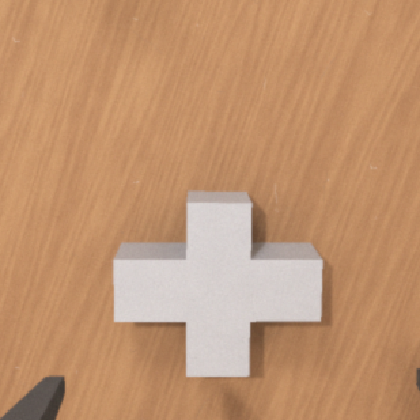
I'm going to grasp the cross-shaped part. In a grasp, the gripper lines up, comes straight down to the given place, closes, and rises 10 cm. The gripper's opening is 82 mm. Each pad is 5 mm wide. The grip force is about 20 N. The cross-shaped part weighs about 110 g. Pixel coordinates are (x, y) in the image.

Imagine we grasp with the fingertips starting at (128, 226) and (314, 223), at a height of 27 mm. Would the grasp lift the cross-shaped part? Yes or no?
Yes
